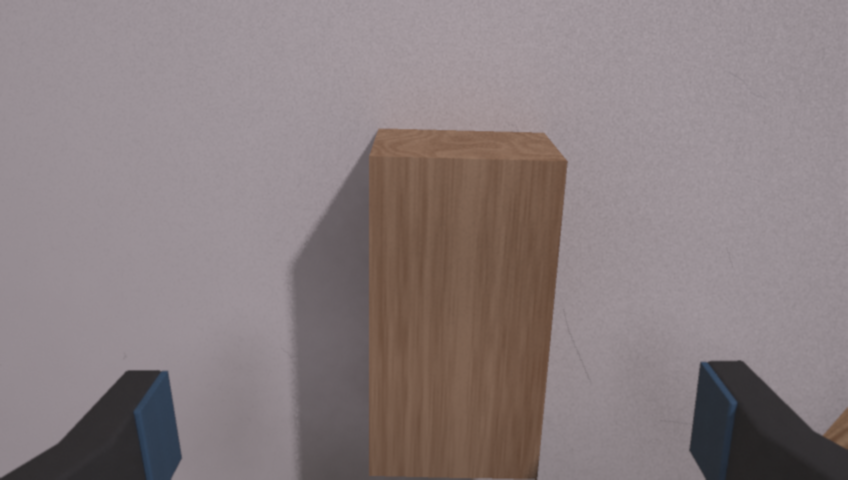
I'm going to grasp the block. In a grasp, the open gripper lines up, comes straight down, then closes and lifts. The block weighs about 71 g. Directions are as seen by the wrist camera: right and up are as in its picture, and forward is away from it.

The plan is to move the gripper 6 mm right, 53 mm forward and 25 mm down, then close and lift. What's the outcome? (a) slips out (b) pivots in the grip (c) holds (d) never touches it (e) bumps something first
c

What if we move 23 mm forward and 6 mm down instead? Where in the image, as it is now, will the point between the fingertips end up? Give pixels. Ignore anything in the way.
(432, 413)

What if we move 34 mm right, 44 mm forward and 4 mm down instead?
(563, 386)

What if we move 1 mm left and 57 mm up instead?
(426, 123)
